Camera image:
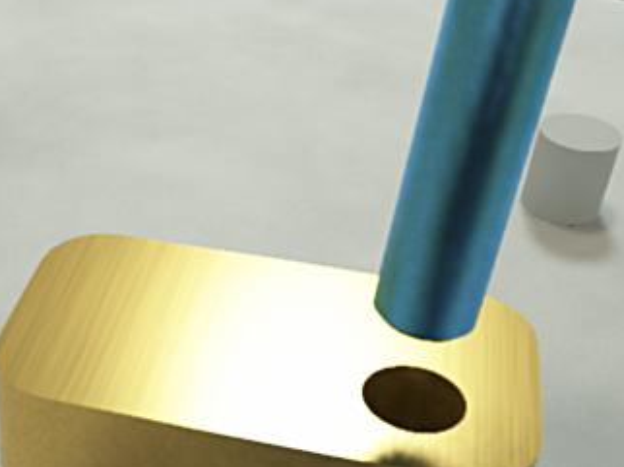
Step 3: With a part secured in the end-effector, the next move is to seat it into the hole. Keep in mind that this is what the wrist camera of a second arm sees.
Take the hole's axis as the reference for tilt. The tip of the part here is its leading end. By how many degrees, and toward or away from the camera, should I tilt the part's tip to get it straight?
8 degrees, away from the camera.
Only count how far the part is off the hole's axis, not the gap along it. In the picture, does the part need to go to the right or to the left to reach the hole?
It needs to go to the right.
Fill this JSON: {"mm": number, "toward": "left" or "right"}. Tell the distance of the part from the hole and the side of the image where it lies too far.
{"mm": 1, "toward": "left"}
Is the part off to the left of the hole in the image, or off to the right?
It's off to the left.
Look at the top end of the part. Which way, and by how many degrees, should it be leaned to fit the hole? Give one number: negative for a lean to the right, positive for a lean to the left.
+2°
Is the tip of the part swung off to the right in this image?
No.
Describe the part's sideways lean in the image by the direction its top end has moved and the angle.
Right, 2°
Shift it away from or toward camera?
Away
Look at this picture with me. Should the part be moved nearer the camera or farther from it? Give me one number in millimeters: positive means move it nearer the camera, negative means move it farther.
-1 mm
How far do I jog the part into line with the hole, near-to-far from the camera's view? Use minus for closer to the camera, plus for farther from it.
+1 mm
